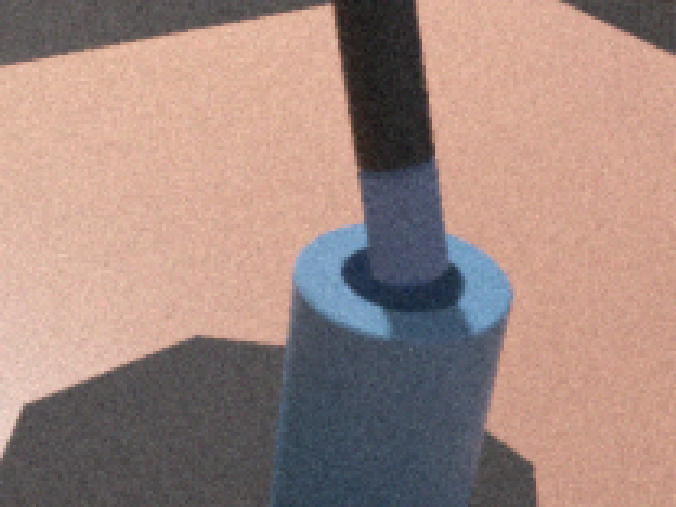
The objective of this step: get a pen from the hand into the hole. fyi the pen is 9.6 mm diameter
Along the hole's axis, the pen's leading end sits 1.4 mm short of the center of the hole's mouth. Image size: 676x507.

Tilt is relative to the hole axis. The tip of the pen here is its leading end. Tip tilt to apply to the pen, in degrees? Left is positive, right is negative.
+15.8°

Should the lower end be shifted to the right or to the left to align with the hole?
Left

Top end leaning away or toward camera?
away

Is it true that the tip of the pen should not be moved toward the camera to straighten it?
Yes

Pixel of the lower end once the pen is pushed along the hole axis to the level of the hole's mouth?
(410, 284)

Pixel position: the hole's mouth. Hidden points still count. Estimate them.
(403, 276)

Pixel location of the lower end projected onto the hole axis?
(405, 267)

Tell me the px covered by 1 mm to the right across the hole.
8.0

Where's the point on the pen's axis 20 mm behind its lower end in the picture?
(390, 117)

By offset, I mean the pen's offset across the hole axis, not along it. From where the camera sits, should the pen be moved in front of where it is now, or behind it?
behind

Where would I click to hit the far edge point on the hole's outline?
(409, 245)

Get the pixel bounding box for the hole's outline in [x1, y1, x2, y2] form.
[341, 243, 466, 312]

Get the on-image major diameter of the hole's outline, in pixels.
126 px

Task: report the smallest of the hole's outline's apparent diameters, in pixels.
67 px

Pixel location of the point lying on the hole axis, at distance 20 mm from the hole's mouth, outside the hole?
(426, 132)
